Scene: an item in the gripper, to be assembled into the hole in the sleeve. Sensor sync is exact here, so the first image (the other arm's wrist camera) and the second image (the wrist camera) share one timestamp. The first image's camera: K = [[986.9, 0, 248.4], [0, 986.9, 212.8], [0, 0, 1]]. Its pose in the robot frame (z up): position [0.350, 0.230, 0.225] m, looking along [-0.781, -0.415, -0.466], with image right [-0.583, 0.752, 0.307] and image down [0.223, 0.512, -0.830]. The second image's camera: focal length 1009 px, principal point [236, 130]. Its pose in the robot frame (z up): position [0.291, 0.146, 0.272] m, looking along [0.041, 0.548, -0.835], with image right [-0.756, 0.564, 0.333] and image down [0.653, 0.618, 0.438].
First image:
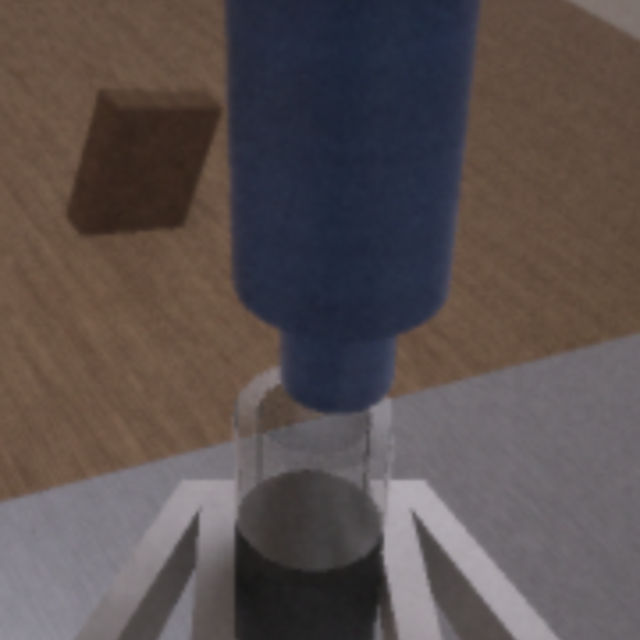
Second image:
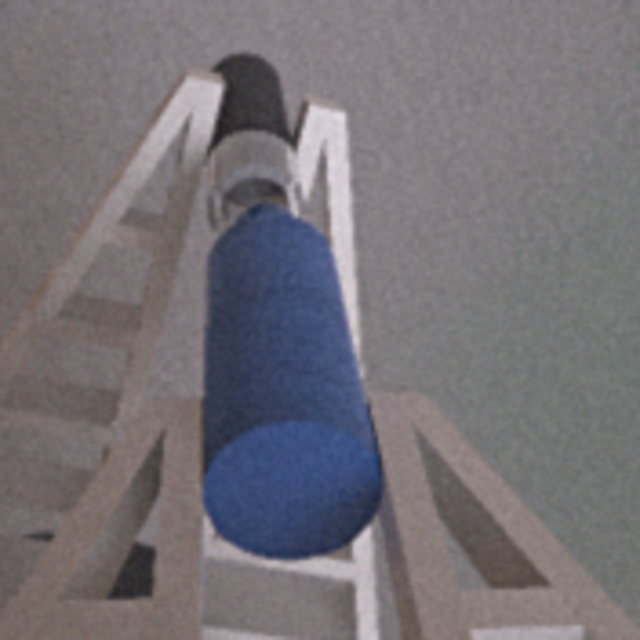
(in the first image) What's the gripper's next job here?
Shift the item 0.13 cm left and 0.05 cm away from the camera. Then push it straight in.
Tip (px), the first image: [335, 377]
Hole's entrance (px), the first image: [314, 413]
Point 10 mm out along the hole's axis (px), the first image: [319, 288]
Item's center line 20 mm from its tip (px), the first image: [347, 85]
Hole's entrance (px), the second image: [255, 208]
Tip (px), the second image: [267, 231]
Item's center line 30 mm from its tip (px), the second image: [285, 420]
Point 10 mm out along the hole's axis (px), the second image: [261, 255]
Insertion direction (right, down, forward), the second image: [-0.03, -0.41, 0.91]
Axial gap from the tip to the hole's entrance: 0.36 cm
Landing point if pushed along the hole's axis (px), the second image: [265, 215]
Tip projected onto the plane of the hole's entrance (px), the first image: [333, 420]
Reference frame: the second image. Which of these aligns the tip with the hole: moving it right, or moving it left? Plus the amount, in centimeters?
Left, 0.09 cm
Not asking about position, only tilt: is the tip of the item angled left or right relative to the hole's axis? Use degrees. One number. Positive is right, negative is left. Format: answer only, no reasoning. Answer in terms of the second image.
0.7
